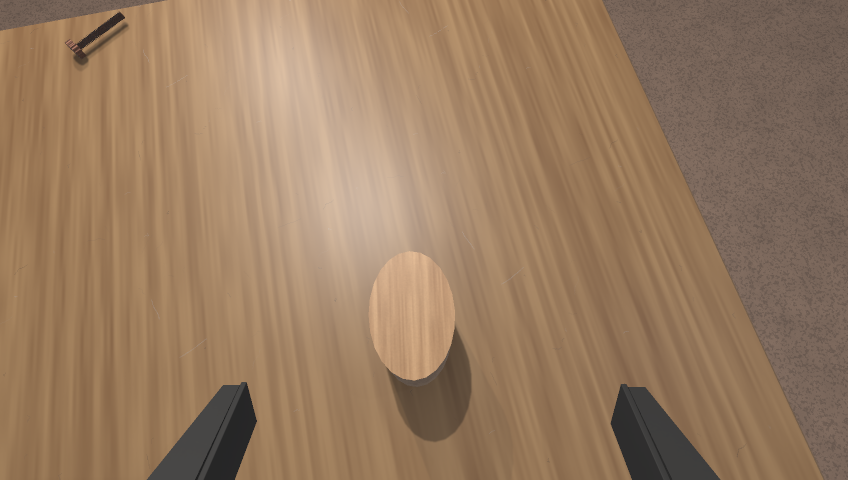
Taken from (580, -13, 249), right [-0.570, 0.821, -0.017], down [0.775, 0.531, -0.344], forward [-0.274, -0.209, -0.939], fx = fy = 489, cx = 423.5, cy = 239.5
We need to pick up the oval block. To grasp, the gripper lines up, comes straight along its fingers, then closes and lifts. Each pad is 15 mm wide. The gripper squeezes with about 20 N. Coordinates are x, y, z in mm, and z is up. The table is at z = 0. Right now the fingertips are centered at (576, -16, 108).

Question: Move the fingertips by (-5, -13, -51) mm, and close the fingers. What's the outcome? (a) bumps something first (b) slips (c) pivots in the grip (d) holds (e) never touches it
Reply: e

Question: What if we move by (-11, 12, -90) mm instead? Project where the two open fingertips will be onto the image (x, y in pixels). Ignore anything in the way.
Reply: (357, 402) and (579, 403)

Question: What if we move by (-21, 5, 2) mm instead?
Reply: (314, 346) and (670, 348)
